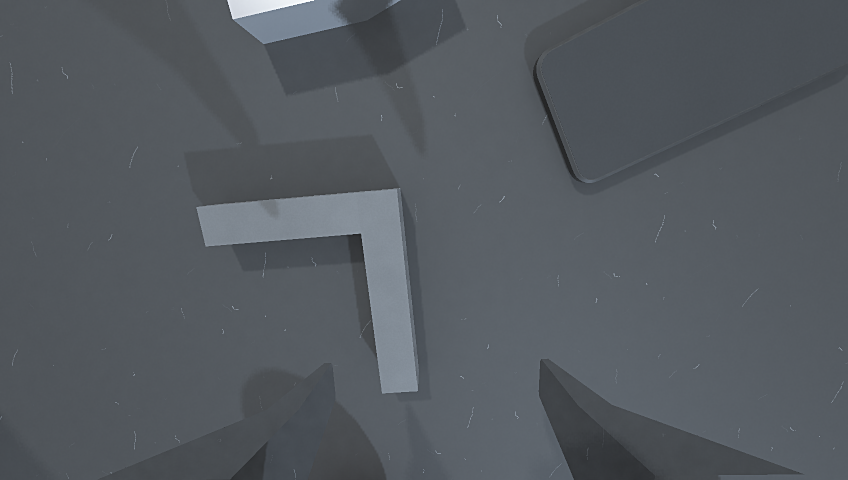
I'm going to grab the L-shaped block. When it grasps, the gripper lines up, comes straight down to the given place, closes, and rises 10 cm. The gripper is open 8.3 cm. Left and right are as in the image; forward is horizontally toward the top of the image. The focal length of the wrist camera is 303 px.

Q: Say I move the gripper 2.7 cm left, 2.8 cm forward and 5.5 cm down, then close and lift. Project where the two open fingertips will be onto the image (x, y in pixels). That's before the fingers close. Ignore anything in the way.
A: [314, 273] and [460, 269]

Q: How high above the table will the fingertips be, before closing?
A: 0.8 cm

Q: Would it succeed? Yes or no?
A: Yes

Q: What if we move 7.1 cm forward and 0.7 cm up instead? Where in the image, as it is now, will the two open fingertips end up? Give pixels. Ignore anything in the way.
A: [315, 206] and [563, 198]

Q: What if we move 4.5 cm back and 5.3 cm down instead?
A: [365, 389] and [502, 386]

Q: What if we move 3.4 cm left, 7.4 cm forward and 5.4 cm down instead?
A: [293, 190] and [448, 185]

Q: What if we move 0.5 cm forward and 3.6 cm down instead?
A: [354, 326] and [515, 322]

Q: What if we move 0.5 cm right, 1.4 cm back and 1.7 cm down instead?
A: [356, 384] and [534, 381]

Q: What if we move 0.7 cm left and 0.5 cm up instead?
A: [313, 388] and [526, 384]

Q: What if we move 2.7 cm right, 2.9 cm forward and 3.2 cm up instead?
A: [387, 362] and [686, 356]
